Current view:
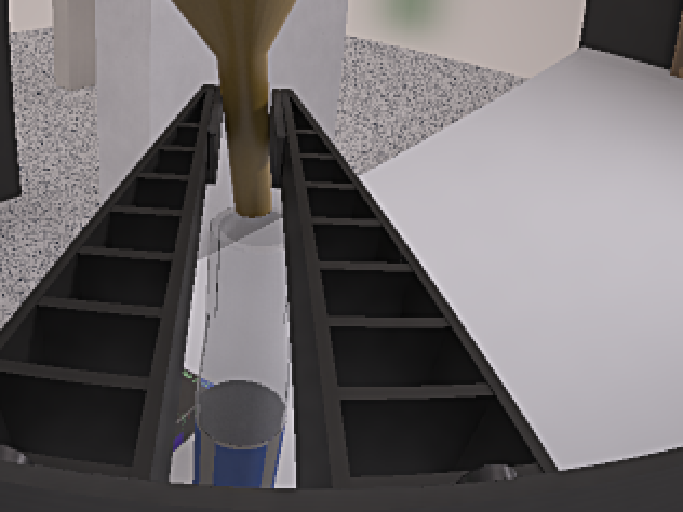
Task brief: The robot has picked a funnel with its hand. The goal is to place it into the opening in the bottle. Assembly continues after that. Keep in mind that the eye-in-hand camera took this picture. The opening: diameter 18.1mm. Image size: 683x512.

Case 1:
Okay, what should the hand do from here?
Tilt the funnel's rear end 7 deg to the right, pivoting on its lower end. Move the funnel 0.49 cm toward the viewer. Then slide it straight in.
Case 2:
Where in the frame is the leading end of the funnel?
(253, 208)
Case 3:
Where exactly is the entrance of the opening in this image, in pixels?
(257, 226)
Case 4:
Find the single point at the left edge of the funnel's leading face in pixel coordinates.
(234, 209)
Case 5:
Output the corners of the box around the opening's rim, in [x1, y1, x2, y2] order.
[219, 208, 295, 246]
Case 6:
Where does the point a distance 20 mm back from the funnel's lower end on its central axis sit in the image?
(247, 131)
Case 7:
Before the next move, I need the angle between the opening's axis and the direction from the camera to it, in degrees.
61
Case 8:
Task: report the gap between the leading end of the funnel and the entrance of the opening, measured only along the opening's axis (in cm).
0.20
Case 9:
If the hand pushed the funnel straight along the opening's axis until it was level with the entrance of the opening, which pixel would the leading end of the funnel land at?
(252, 216)
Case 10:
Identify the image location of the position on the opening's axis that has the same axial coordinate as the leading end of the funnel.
(258, 219)
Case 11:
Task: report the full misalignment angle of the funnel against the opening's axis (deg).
7
